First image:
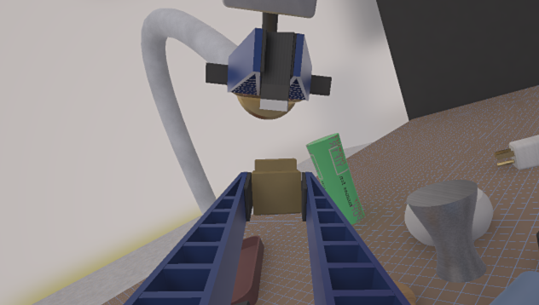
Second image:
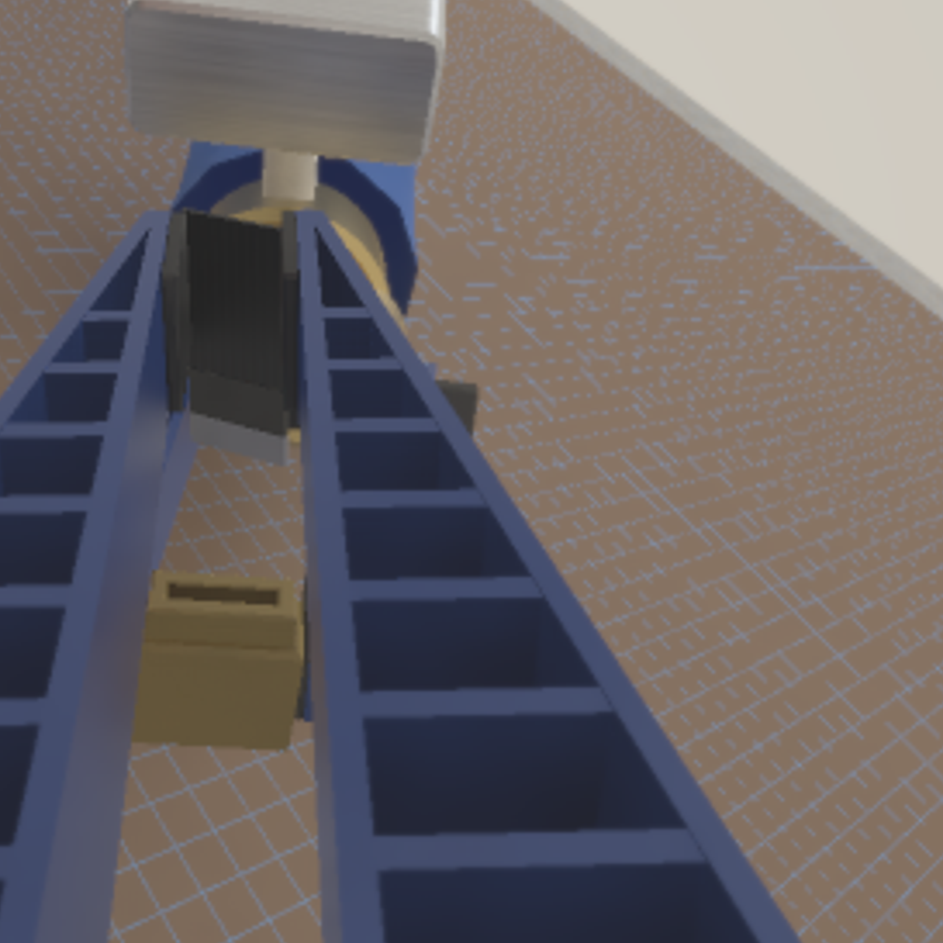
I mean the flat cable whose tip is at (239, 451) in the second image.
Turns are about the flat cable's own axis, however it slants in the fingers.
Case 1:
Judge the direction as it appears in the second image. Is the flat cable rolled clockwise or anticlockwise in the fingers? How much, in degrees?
27° clockwise
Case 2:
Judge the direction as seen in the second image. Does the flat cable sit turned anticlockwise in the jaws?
No
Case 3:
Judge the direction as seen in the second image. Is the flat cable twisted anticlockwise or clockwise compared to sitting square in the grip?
Clockwise
